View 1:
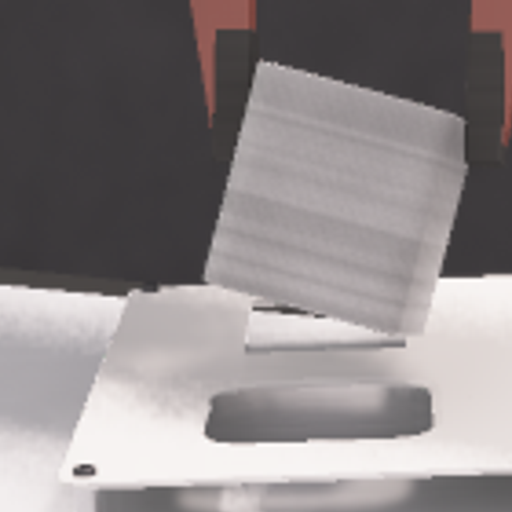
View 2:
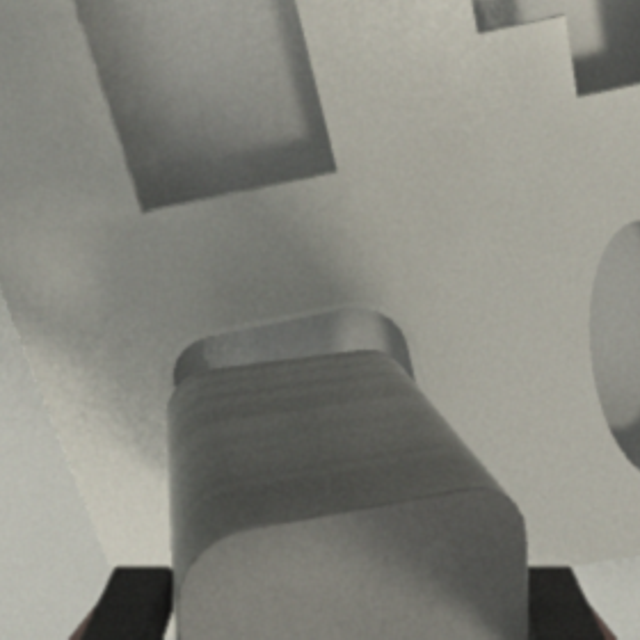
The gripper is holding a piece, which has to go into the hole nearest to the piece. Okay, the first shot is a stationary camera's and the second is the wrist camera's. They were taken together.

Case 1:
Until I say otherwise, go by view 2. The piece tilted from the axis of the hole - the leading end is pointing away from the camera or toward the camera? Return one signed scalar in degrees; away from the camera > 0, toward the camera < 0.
15
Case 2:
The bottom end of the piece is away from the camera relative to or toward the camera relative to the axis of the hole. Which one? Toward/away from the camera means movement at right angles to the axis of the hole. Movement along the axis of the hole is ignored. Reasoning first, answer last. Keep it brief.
View 2: leading end at (292, 477), hole at (305, 424)
View 1: leading end at (315, 309), hole at (320, 408)
Let g be the gap along the axis, d the offset away from view 2's camera, and s the offset to the right in view 2
s ≈ -1.9 mm
In view 2 it looks 8.9 mm out along the axis: 0.64 g + 0.77 d + 0.01 s = 8.9
In view 1 it looks 22.2 mm out along the axis: 0.97 g - 0.24 d - 0.08 s = 22.2
Solving: g = 21.2 mm, d = -6.1 mm
So: toward
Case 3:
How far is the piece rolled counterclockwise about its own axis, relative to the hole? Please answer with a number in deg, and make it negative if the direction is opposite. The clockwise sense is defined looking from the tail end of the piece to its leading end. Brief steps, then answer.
Across its leading end, its midline runs from (168, 497) to (407, 457)
Matched to the hole, that would run from (172, 524) to (403, 433)
So it's rolled about 13° clockwise
So: -13
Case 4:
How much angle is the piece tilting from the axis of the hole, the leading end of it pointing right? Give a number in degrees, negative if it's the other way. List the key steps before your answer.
Leading end at (292, 477)
30 mm back along its center line: (330, 582)
If it were straight, that would be at (279, 631)
The difference has a component of 46.6 px right
At about 6.79 px/mm, that's 46.6 / 6.79 = 6.9 mm
Its tail end leans asin(6.9 / 30) = 13° that way, so its leading end points left
So: -13
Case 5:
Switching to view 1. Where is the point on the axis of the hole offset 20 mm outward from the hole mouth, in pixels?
(315, 321)
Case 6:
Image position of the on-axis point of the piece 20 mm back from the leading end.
(338, 222)
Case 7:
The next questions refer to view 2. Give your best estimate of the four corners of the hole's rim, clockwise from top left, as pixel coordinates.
(159, 348), (396, 301), (442, 496), (223, 536)
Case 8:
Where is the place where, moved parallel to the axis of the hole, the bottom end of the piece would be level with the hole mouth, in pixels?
(298, 400)
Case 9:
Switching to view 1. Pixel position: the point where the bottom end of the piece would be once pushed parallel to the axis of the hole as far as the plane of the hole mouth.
(320, 401)
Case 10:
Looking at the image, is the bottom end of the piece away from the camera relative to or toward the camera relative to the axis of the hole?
away
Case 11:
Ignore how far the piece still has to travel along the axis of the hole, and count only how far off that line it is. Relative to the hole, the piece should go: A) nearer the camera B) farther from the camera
A
